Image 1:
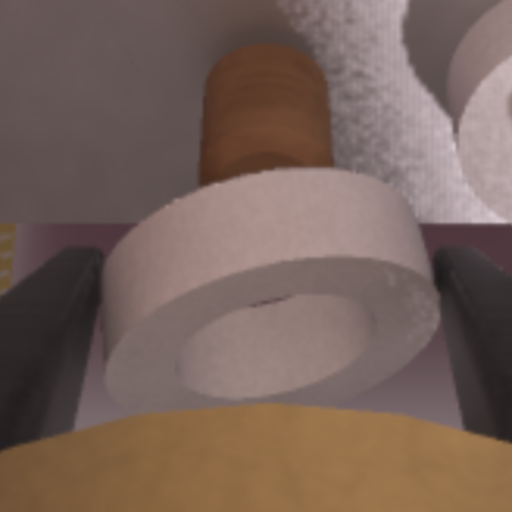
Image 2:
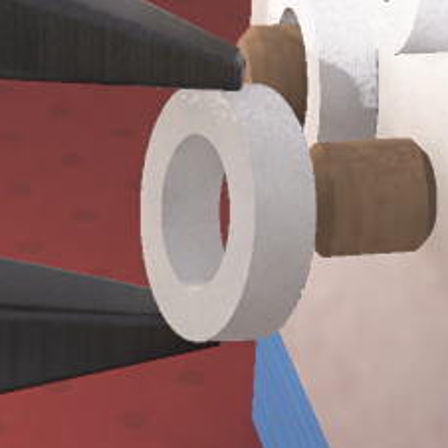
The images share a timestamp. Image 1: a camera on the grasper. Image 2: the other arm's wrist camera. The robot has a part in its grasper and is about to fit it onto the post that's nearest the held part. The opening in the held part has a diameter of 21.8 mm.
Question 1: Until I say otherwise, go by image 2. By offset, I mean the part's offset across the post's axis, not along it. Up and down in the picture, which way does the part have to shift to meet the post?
Up

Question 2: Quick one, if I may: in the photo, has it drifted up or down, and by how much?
Down, 1.1 mm

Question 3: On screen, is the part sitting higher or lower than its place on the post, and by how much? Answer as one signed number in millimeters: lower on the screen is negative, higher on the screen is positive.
-1.1 mm

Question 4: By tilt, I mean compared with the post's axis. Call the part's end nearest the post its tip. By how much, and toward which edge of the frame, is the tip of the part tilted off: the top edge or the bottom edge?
3° toward the bottom edge

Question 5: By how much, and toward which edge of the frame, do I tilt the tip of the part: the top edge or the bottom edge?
3° toward the top edge

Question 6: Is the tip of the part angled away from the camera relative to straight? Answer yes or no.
yes

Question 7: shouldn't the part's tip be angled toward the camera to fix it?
yes

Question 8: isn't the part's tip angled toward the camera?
no

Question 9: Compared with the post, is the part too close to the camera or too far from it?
Too close

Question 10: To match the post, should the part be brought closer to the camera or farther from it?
Farther

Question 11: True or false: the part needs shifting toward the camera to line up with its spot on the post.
False
